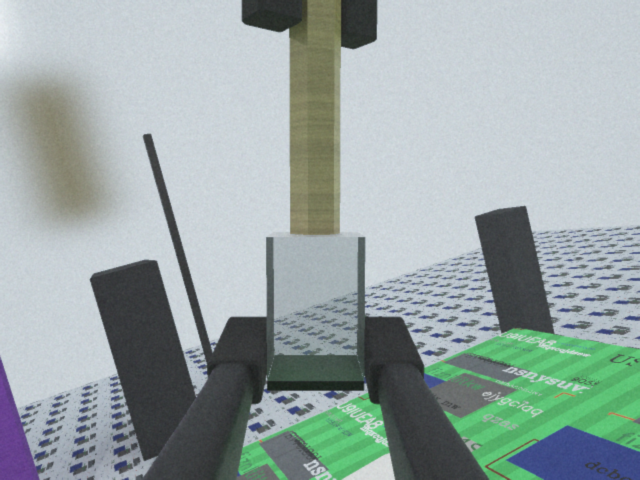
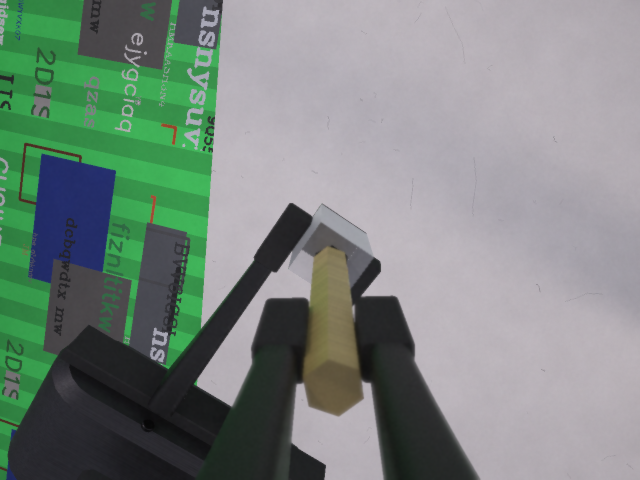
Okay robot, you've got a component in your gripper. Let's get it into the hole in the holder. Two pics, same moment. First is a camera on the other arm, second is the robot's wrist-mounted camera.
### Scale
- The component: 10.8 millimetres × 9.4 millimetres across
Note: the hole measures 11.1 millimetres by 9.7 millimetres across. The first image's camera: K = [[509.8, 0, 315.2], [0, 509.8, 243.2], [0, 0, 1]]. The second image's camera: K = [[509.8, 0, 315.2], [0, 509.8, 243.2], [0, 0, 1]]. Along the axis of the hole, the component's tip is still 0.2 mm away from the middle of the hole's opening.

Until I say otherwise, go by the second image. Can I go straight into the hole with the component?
No. Turn the component 14° clockwise, as seen from its tail end. Then guide it straight in.

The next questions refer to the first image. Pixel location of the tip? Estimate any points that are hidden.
[315, 233]

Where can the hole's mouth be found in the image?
[315, 234]

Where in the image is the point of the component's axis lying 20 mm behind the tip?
[315, 137]

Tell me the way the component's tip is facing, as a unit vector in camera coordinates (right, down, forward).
[0.00, 1.00, 0.08]

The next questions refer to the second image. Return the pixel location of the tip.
[330, 263]

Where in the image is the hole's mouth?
[330, 263]

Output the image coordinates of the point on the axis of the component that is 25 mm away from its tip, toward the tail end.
[331, 292]

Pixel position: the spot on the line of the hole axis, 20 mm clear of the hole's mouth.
[331, 285]

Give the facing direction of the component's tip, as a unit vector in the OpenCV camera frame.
[0.02, -0.26, 0.97]

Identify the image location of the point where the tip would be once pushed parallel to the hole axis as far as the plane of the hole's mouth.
[330, 263]

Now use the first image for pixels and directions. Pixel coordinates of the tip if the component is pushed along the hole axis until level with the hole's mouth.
[315, 234]
